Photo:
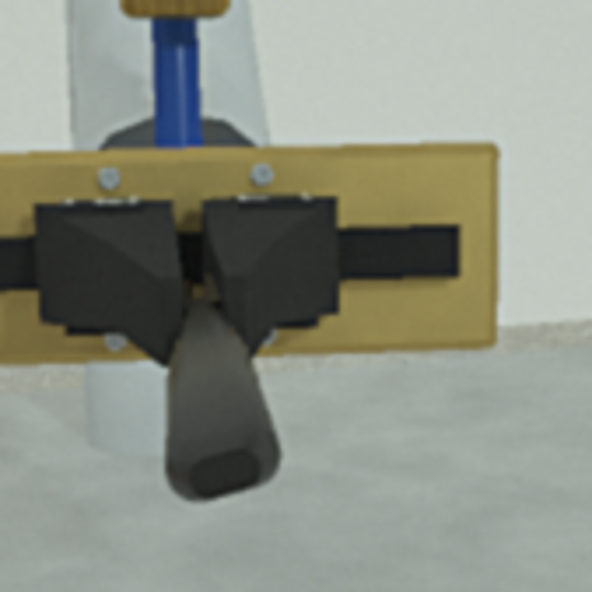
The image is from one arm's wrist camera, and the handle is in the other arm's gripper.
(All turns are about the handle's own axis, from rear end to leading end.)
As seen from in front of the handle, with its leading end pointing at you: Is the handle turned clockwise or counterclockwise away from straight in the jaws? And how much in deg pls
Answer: 14° counterclockwise
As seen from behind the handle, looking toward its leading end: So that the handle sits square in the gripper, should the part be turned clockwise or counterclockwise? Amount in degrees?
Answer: 14° counterclockwise
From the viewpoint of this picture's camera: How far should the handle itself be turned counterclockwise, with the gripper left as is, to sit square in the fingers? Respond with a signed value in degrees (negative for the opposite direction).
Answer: -14
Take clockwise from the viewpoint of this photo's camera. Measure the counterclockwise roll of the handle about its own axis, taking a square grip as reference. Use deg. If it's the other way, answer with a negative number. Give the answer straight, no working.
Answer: 14
